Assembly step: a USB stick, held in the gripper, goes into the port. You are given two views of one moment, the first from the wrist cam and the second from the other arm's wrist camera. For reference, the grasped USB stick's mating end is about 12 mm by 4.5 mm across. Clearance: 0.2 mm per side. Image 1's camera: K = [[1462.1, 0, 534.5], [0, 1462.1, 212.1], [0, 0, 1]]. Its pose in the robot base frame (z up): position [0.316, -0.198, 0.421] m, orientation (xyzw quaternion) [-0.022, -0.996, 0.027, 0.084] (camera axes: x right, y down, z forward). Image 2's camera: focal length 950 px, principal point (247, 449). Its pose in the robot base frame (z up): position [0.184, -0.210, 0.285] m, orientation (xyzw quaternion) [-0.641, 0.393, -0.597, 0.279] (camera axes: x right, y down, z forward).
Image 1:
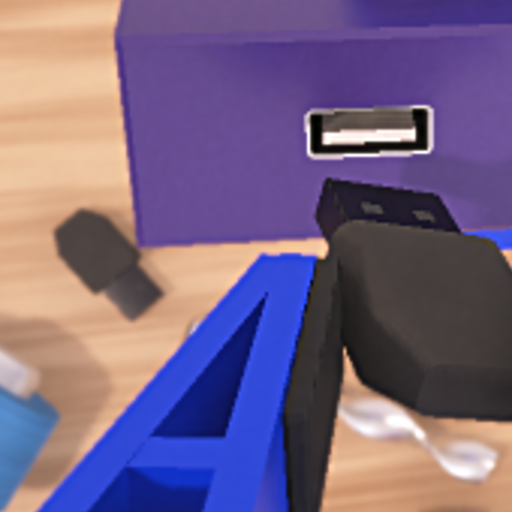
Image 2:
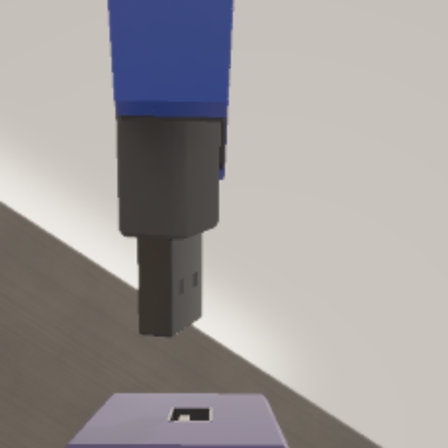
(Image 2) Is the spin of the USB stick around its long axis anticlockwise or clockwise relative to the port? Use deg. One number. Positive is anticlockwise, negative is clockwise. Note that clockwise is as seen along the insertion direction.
-17
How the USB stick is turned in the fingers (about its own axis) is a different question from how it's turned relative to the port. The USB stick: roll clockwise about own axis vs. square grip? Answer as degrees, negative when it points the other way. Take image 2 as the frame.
+17
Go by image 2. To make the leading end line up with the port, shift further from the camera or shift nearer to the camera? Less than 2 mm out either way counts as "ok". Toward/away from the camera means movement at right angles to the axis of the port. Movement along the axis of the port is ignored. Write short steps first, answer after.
Image 2: leading end at (171, 326), port at (190, 414)
Image 1: leading end at (376, 205), port at (370, 131)
Let g be the gap along the axis, d the offset away from image 2's camera, and s the offset to the right in image 2
s ≈ -2.5 mm
In image 2 it looks 11.3 mm out along the axis: 0.99 g + 0.14 d = 11.3
In image 1 it looks -0.4 mm across the axis (right is positive): -1.0 d + 0.08 s = -0.4
Solving: g = 11.4 mm, d = 0.2 mm
Answer: ok
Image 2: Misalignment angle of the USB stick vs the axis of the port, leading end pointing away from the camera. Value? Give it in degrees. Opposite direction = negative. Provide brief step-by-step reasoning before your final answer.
If it were straight, the USB stick would be seen about 87° from end-on
It's seen about 77° from end-on
Its rear end leans 87 - 77 = 10° nearer to the camera, so its leading end points further from the camera
Answer: +10
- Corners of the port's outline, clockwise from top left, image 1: (308, 112), (429, 108), (429, 150), (310, 155)
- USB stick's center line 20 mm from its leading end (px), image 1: (433, 311)
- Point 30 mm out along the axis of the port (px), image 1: (393, 283)
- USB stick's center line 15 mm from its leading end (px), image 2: (170, 206)
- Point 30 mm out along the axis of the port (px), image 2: (191, 176)
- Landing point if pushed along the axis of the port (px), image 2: (171, 414)
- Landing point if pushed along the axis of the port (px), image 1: (369, 153)
